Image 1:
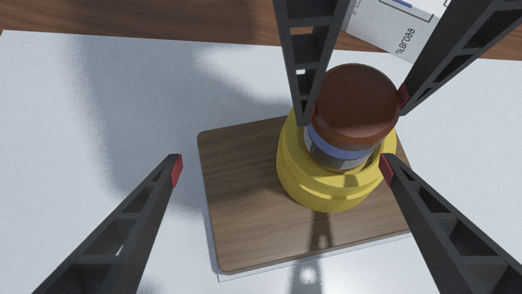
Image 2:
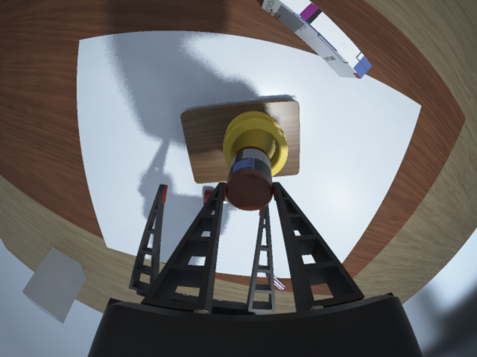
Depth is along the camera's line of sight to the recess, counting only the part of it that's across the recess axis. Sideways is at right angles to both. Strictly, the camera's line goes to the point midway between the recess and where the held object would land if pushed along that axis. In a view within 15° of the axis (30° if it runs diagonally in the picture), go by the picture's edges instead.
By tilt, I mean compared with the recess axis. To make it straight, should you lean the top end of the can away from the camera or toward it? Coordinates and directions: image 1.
away

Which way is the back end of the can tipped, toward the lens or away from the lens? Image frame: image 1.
Toward the lens

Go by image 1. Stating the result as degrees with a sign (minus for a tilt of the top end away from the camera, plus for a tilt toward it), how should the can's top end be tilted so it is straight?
-8°

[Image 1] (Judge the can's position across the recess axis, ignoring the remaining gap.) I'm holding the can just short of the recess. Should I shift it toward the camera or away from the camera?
I should shift it away from the camera.

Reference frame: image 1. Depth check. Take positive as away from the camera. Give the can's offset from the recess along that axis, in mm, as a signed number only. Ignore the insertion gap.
-7.7
